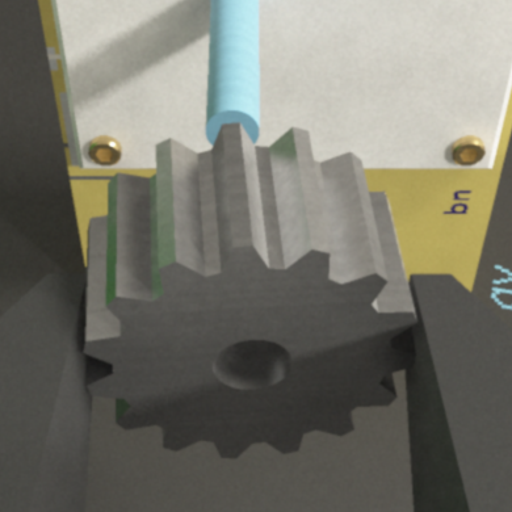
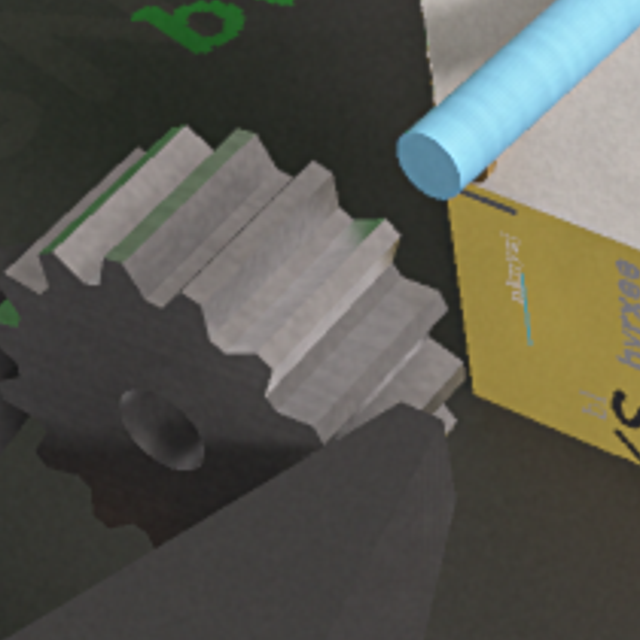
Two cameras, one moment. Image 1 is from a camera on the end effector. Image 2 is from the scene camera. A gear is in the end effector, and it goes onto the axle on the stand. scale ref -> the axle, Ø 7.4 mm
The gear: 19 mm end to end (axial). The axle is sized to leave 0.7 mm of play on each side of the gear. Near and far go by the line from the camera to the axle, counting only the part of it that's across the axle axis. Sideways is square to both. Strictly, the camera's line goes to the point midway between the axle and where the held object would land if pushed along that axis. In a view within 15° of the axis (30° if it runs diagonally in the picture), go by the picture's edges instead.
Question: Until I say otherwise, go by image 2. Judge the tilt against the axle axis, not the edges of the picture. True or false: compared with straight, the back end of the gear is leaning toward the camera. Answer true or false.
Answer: true
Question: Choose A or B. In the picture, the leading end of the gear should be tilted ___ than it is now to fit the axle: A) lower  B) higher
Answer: A
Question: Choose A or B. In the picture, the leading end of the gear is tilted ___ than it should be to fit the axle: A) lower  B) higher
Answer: B
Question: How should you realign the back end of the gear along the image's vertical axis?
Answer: Tilt it up
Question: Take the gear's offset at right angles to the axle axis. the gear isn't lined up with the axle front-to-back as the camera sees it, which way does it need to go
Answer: back, away from the camera
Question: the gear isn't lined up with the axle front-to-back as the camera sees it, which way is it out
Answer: forward, toward the camera
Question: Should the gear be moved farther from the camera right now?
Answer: Yes
